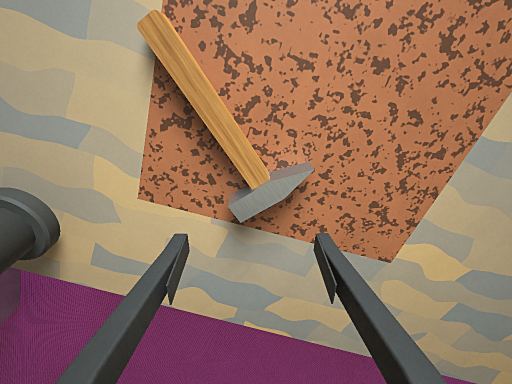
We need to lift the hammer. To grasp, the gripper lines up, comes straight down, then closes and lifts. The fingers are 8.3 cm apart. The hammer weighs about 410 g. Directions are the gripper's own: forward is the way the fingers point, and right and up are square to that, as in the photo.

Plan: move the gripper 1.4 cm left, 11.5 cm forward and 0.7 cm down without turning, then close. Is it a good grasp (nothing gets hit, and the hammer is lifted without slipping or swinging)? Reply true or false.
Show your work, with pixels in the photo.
Open fingertips: [200, 181] and [277, 181]
Their height above the table: 1.0 cm
Way in: a finger hits the hammer at [279, 180].
Answer: false

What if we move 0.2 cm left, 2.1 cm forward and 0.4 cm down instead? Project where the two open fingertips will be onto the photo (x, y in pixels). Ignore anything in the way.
[193, 228] and [305, 228]

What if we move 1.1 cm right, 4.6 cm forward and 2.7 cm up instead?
[212, 176] and [319, 176]

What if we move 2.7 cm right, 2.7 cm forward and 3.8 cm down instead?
[234, 259] and [334, 258]

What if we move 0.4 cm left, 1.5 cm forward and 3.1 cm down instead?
[192, 262] and [300, 262]

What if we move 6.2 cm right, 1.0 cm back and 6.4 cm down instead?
[279, 320] and [391, 319]

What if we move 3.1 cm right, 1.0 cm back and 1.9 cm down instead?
[236, 274] and [361, 274]

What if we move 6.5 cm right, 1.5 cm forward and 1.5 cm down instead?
[283, 245] and [394, 245]

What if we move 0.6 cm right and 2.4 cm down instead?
[200, 269] and [318, 269]
